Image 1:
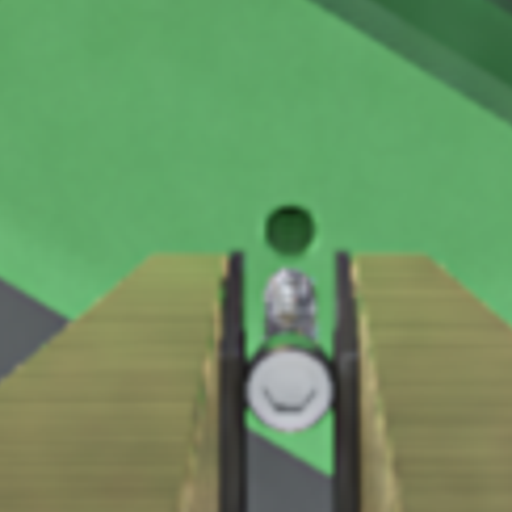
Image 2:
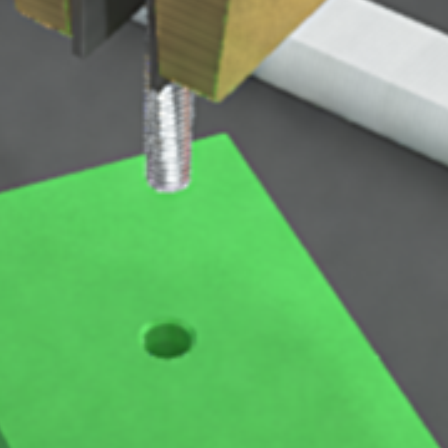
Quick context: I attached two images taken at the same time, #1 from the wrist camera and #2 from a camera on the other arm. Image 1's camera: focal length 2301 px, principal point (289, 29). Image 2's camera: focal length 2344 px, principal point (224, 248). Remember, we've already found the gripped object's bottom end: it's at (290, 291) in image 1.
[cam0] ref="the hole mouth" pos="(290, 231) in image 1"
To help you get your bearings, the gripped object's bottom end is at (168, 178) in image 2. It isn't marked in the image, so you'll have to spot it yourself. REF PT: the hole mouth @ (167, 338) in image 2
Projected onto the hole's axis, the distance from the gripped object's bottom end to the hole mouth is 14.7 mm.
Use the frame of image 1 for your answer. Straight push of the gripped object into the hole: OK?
Yes. It's lined up and straight, so guide it straight in.
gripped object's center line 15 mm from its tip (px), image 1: (289, 370)
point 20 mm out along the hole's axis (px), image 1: (290, 321)
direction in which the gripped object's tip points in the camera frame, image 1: [0.00, -0.16, 0.99]
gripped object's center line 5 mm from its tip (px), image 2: (169, 118)
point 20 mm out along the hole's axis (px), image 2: (171, 113)
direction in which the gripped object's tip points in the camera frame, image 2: [-0.03, 0.73, 0.69]
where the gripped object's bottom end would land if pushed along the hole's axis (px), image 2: (165, 339)
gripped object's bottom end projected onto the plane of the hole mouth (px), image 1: (290, 228)
